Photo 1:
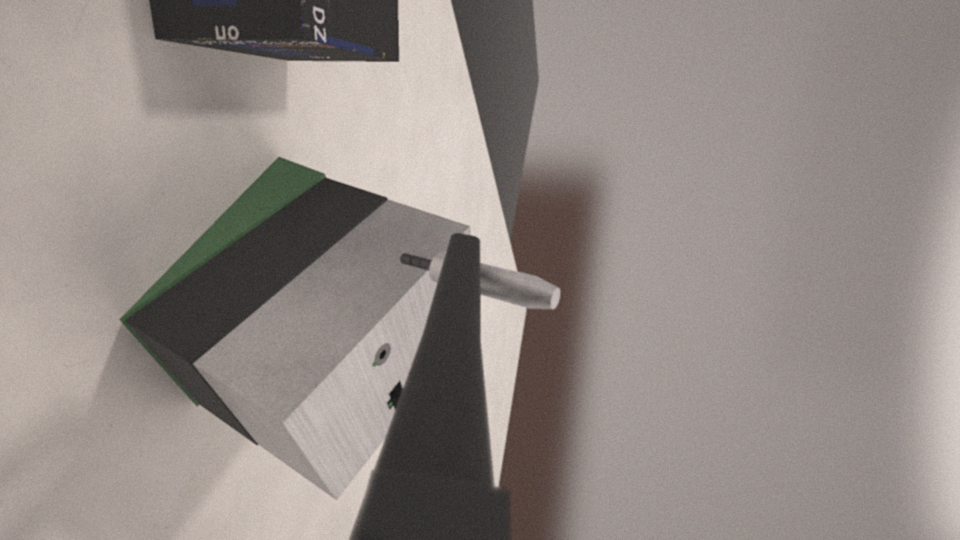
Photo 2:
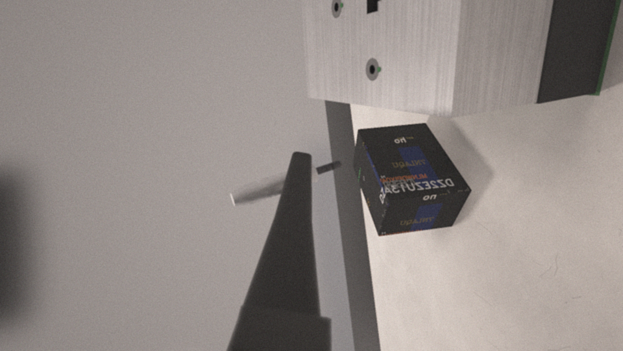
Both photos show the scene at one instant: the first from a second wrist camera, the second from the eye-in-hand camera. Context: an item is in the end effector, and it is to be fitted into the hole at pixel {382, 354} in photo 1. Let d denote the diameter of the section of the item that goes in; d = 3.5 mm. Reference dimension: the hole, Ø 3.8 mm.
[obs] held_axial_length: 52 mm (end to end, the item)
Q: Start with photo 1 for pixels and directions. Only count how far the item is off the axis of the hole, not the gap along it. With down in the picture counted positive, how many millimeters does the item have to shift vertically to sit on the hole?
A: 32 mm
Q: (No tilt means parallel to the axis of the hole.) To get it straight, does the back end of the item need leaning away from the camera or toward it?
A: Away from the camera
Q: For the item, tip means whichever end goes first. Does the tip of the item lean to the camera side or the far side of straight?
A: It leans to the far side, by 5°.
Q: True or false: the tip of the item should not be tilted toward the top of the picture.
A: False
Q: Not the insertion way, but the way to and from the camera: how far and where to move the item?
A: 29 mm farther from the camera
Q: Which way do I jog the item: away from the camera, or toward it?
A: away
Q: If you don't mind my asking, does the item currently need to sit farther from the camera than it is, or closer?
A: farther
